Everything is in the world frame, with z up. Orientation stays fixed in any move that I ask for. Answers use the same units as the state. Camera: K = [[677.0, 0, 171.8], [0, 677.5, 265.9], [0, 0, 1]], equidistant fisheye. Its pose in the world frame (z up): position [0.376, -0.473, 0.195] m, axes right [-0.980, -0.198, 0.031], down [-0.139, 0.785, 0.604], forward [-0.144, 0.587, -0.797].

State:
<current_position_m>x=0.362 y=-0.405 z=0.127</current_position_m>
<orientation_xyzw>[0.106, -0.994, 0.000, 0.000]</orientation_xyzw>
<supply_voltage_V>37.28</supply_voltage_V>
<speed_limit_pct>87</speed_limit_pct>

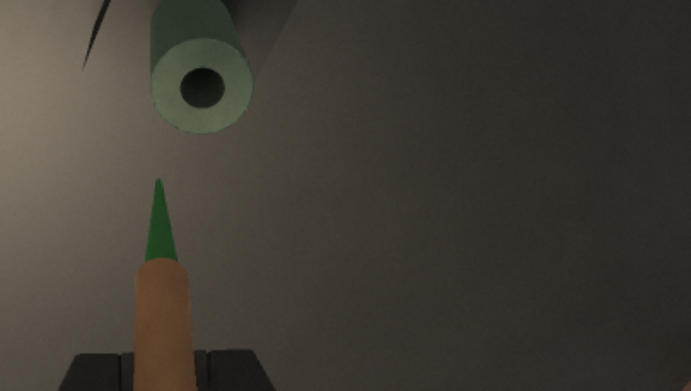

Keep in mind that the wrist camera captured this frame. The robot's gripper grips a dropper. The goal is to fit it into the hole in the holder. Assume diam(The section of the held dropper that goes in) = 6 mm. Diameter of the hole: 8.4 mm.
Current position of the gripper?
x=0.362 y=-0.405 z=0.127
